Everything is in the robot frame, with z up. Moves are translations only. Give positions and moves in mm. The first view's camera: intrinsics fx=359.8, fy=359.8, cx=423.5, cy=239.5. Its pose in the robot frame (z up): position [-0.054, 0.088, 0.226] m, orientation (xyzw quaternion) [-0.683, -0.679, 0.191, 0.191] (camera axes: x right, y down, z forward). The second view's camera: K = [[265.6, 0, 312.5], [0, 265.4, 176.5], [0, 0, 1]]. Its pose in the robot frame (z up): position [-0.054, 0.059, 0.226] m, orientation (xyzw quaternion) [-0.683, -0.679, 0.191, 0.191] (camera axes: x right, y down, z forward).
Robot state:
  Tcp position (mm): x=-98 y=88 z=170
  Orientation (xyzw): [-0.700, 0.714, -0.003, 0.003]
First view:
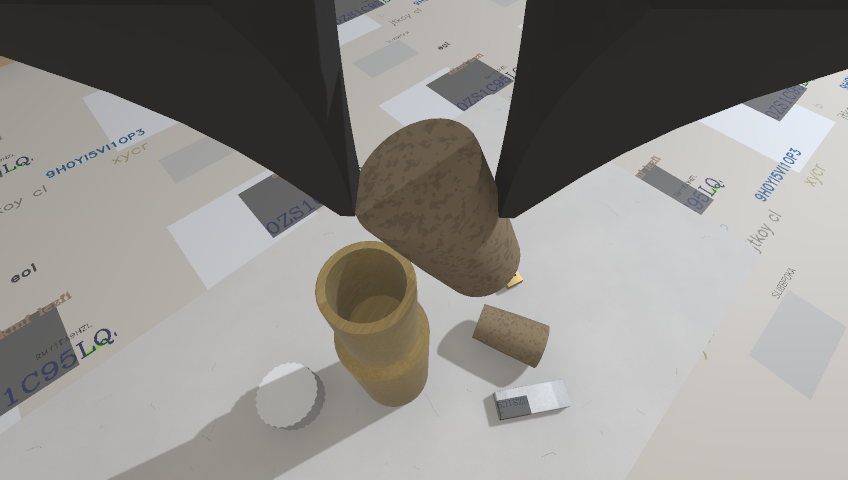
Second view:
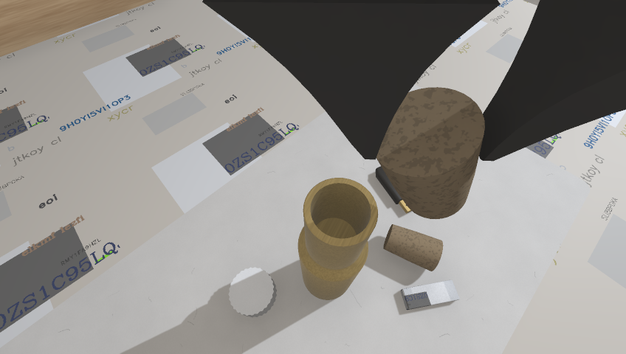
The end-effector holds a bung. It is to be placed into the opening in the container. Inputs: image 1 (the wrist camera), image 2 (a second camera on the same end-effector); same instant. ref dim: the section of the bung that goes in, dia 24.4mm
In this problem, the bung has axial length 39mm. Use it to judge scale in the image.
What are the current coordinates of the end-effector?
x=-98 y=88 z=170
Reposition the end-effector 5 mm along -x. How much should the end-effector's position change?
x=-5 y=0 z=0
